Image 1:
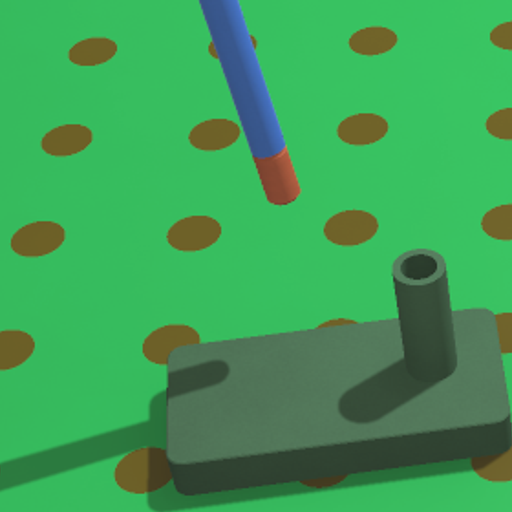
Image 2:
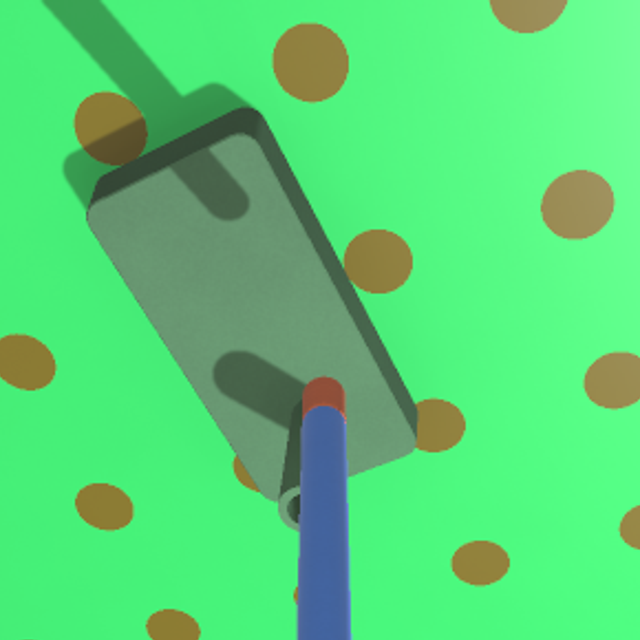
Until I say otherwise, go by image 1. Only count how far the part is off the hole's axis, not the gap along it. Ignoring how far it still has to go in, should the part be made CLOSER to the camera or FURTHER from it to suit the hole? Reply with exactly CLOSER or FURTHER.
CLOSER
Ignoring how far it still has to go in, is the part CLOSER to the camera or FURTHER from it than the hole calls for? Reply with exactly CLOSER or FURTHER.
FURTHER
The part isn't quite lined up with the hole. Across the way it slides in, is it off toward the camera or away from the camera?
away
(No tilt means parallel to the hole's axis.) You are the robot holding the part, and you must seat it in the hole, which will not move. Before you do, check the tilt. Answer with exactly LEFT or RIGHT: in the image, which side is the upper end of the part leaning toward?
LEFT
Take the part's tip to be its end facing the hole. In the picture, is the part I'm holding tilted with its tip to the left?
No
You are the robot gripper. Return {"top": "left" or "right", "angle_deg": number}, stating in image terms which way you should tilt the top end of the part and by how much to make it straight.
{"top": "right", "angle_deg": 7}
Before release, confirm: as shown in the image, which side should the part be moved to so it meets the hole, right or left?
Right
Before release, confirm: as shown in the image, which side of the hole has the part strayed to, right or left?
Left
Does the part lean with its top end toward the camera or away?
away
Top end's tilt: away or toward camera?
away
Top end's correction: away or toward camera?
toward
